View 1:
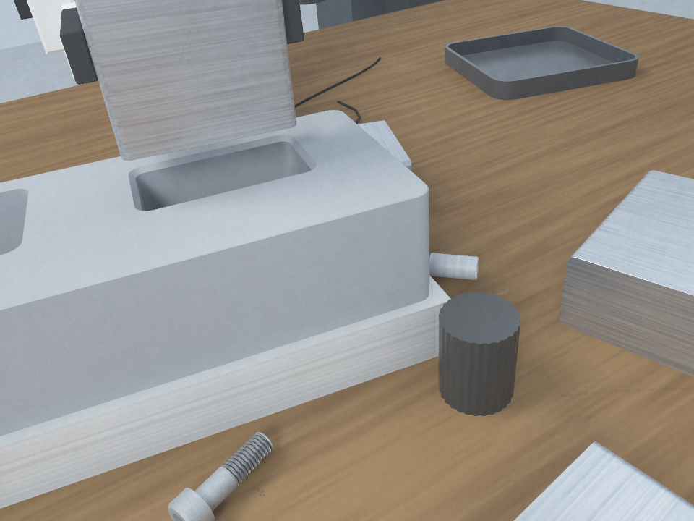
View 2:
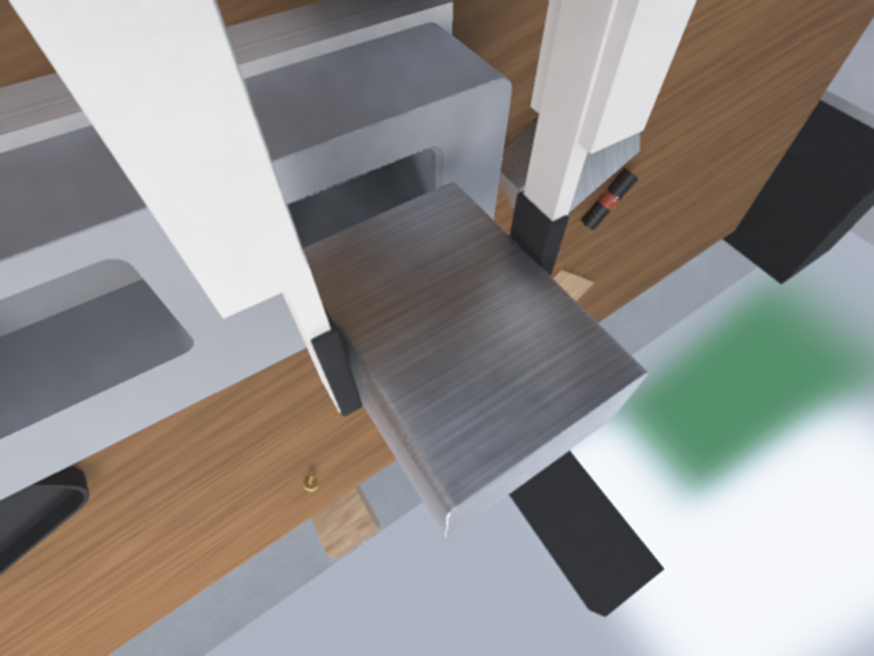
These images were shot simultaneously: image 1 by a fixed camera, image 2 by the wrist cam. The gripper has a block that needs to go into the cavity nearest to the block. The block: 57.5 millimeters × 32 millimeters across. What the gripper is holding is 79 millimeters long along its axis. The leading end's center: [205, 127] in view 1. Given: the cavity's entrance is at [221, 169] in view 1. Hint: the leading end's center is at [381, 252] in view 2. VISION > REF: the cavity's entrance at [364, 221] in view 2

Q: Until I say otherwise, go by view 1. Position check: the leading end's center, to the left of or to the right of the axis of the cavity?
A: left
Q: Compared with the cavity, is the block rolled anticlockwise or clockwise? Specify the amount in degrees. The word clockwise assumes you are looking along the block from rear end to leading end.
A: 0°
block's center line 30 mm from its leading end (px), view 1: [186, 36]
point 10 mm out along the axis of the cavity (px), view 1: [215, 142]
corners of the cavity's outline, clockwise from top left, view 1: [133, 170], [286, 135], [313, 167], [141, 210]
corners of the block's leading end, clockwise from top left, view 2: [284, 256], [457, 178], [454, 249], [310, 322]
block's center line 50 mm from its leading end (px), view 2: [474, 369]
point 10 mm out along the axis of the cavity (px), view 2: [378, 239]
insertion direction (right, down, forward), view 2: [-0.54, -0.71, 0.46]
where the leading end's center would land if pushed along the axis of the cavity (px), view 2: [358, 222]
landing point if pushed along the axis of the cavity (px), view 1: [215, 169]
